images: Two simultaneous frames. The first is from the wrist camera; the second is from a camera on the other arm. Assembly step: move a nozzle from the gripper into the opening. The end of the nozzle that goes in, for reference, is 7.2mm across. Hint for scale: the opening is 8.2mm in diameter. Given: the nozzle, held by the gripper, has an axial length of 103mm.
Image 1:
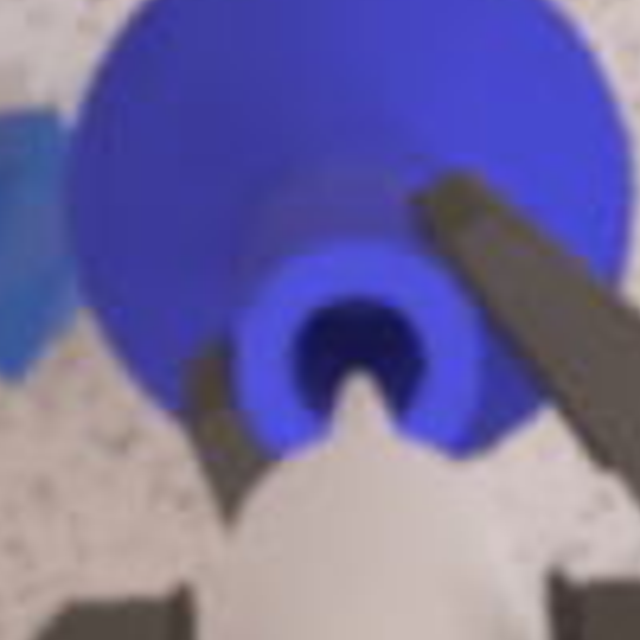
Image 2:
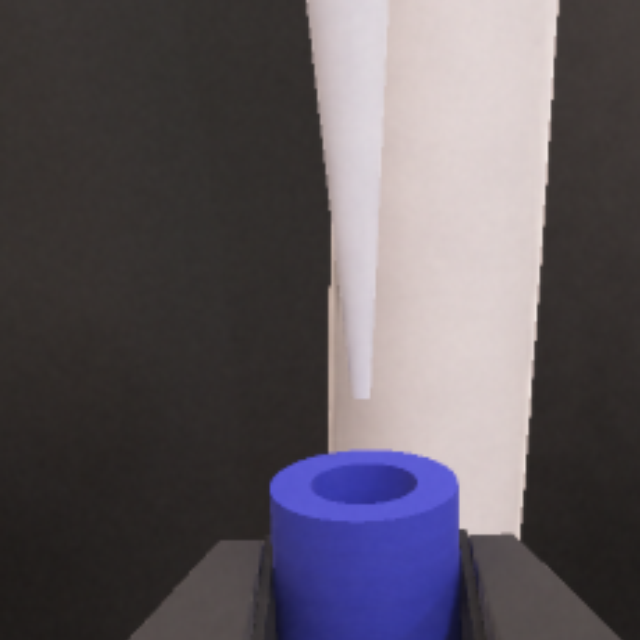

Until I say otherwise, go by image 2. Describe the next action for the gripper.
It's lined up and straight, so push it straight in.
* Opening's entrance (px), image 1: (357, 364)
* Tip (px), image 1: (358, 388)
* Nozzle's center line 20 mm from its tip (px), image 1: (363, 471)
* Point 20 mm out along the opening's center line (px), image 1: (361, 440)
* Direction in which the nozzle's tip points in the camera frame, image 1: [0.05, 0.00, 1.00]
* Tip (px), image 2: (360, 396)
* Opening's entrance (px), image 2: (363, 483)
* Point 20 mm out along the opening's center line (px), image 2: (355, 226)
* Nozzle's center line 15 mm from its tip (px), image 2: (354, 201)
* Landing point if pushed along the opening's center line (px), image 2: (363, 483)
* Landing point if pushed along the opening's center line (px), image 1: (357, 364)
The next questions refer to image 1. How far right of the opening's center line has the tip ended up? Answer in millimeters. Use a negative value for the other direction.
0.0
